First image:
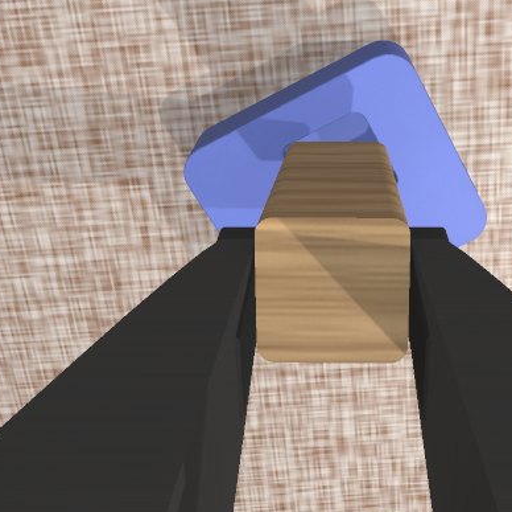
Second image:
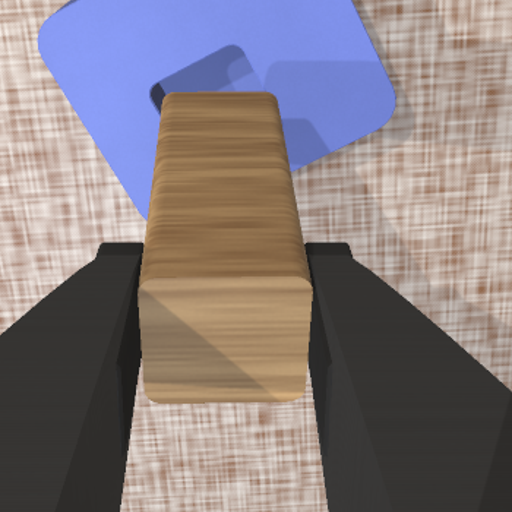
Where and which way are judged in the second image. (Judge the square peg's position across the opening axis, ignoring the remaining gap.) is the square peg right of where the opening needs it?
yes

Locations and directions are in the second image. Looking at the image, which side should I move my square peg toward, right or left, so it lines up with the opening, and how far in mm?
Left, 1 mm

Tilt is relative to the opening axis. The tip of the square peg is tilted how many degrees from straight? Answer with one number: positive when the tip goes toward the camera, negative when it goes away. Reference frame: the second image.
+9°

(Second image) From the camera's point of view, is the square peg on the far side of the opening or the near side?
The far side

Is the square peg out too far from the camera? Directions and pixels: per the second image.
Yes

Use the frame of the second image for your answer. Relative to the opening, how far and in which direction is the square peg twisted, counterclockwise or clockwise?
It's twisted 28° clockwise.

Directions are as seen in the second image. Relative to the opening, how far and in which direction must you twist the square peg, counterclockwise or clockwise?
Twist it 28° counterclockwise.
